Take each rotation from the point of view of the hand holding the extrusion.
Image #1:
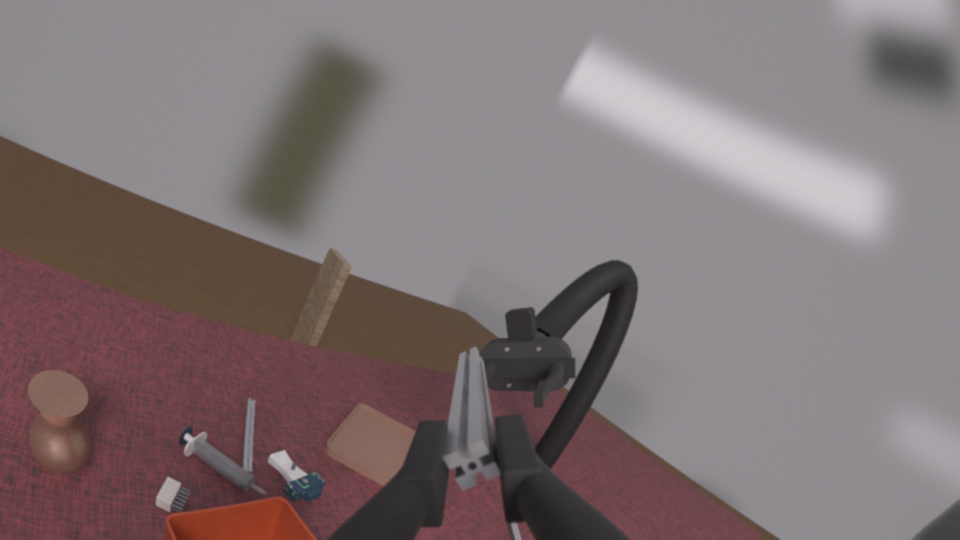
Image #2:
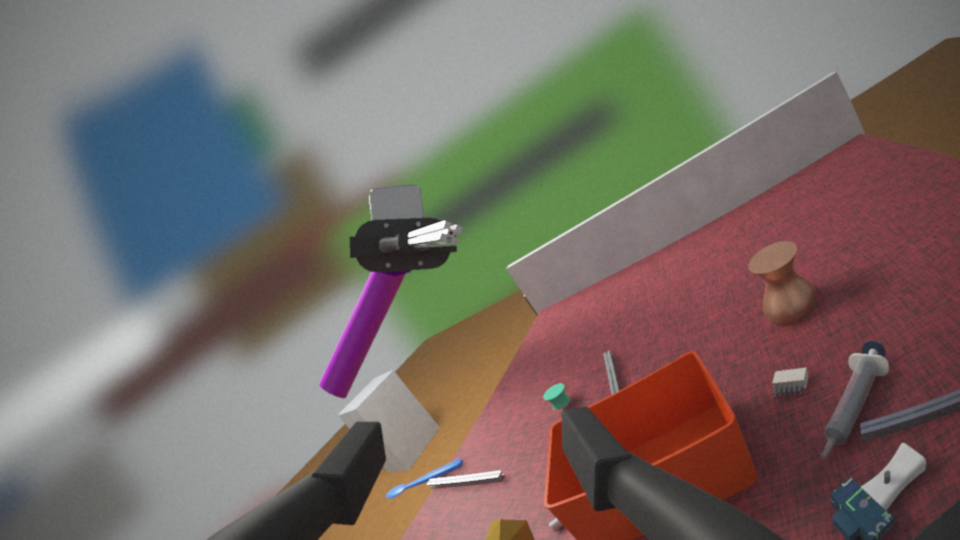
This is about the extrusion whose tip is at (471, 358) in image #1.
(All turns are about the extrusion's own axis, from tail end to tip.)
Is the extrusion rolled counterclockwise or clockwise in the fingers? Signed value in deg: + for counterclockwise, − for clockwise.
22
